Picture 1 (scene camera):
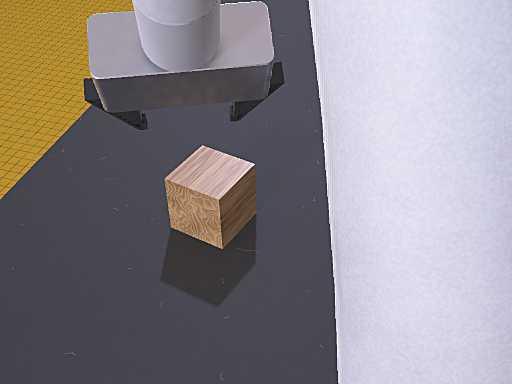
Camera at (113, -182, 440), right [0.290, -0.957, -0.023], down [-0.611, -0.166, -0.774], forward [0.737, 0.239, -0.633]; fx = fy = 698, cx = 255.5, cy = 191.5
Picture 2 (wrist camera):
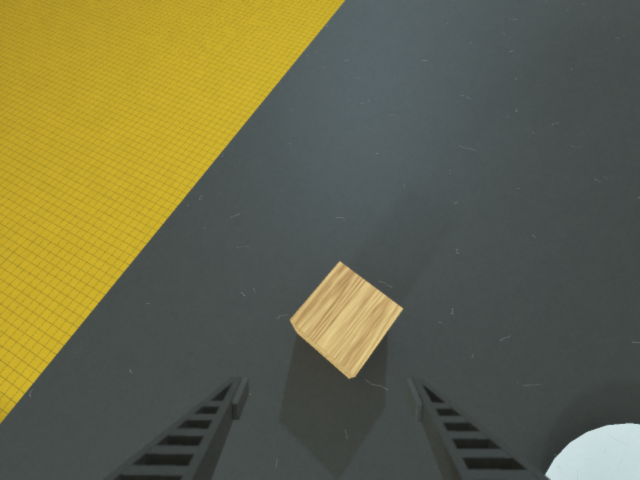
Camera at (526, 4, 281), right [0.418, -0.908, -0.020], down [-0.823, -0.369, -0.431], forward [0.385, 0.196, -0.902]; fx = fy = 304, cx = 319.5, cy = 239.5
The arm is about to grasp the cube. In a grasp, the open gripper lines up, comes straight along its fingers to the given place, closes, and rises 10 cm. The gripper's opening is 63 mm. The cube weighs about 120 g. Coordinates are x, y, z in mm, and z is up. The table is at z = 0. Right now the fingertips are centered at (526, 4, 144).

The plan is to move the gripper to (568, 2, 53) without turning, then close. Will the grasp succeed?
No

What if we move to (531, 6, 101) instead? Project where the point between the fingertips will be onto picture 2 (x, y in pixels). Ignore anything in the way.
(327, 373)

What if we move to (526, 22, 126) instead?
(291, 367)
